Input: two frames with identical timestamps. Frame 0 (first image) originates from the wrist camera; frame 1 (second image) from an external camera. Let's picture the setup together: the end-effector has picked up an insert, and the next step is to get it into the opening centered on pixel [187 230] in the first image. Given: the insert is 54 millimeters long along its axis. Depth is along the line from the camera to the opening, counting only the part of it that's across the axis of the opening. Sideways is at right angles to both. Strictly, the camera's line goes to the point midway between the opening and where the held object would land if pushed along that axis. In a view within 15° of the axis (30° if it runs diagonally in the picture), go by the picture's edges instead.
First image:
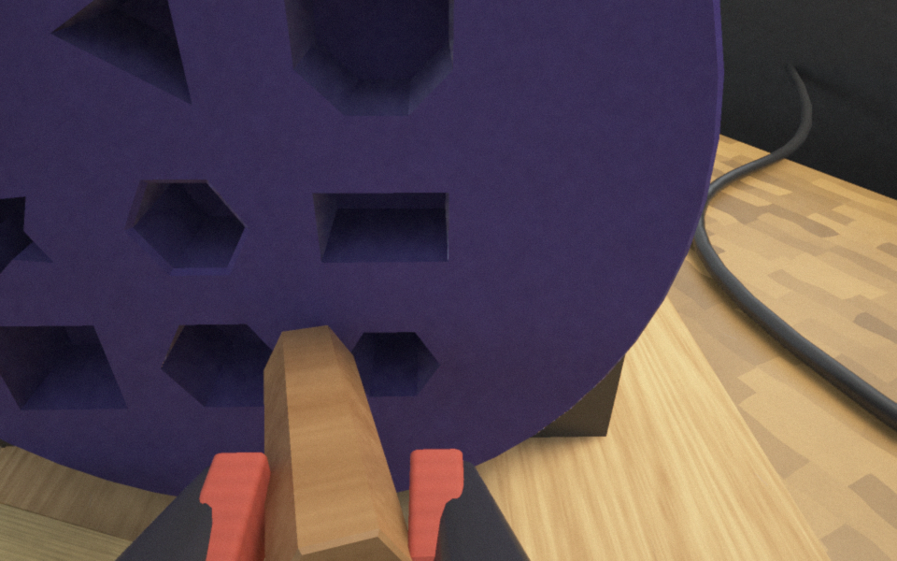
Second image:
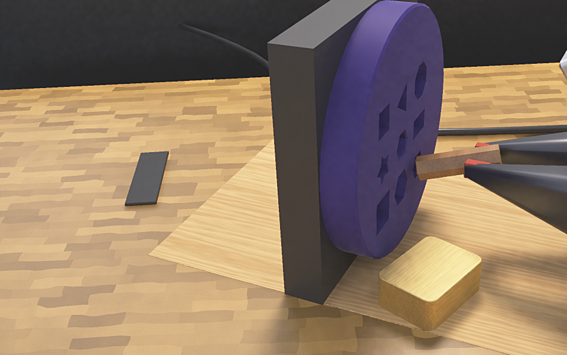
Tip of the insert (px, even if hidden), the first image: (309,361)
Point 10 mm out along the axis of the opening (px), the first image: (165,260)
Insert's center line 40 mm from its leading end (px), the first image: (332,504)
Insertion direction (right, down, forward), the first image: [-0.03, -0.55, 0.83]
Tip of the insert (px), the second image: (417,168)
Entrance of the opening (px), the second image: (402,145)
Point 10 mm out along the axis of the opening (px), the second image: (417,147)
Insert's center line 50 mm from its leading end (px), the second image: (494,157)
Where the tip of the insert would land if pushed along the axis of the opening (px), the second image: (410,167)
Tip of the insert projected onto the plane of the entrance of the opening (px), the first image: (313,344)
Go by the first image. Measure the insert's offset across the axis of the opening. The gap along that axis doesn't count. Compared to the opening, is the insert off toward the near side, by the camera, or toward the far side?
Toward the far side, 14.0 mm.
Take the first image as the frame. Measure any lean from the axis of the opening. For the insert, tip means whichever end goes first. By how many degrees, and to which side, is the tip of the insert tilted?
7° to the left
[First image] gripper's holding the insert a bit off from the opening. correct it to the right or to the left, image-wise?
to the left
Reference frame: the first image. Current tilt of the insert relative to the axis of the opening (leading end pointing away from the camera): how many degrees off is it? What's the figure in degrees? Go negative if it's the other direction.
+19
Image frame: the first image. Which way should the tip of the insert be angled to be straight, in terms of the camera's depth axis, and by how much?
Toward the camera, 19°
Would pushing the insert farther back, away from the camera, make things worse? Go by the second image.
Yes
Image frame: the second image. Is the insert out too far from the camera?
Yes
